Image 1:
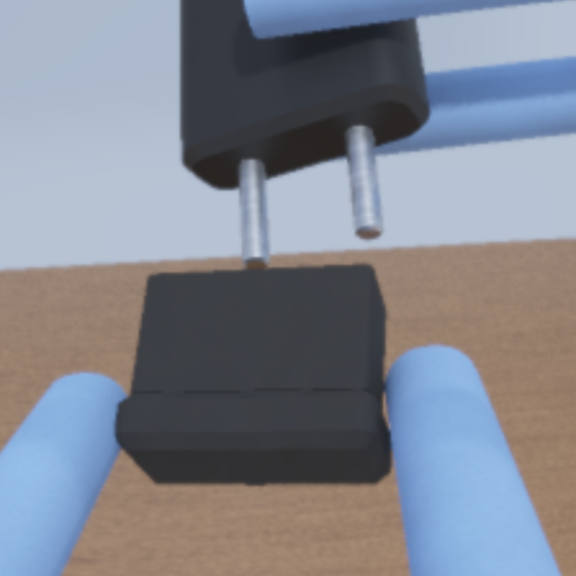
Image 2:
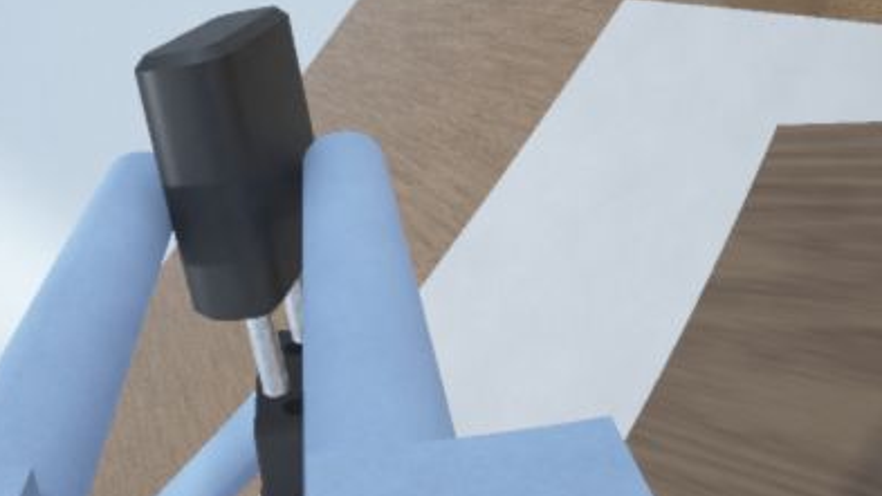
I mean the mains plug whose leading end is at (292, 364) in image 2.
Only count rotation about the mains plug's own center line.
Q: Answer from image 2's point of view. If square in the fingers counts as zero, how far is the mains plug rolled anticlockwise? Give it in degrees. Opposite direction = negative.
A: -14
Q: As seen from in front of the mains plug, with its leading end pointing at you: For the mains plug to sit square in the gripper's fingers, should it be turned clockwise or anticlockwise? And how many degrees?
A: 14 deg clockwise
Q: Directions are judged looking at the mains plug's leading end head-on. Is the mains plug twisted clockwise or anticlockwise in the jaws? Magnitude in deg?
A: 14 deg anticlockwise
